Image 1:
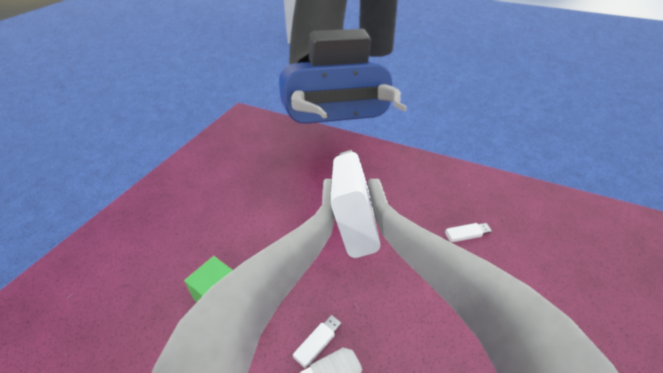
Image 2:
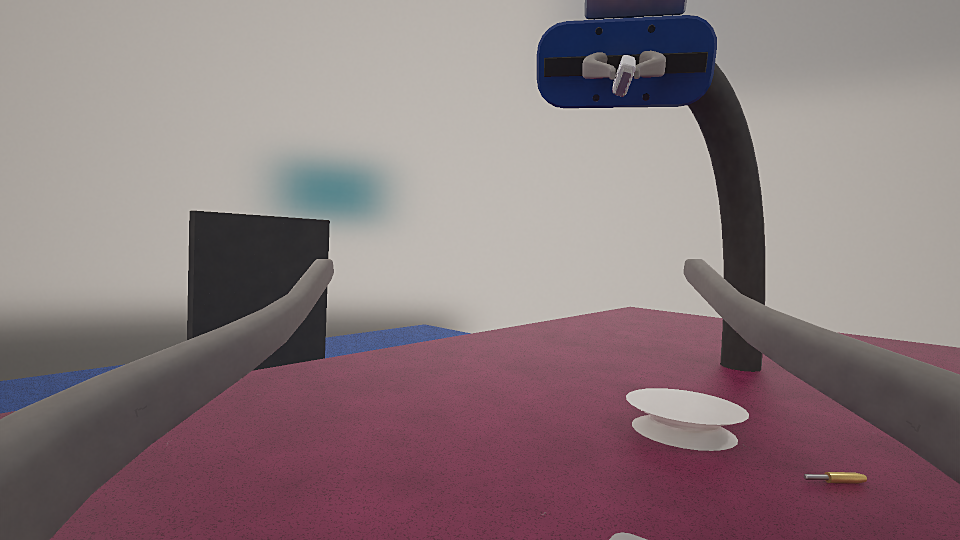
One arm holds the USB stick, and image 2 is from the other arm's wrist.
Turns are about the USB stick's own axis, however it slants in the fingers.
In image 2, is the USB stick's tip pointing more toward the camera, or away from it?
toward

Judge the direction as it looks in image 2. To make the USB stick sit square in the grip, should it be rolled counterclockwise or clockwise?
counterclockwise
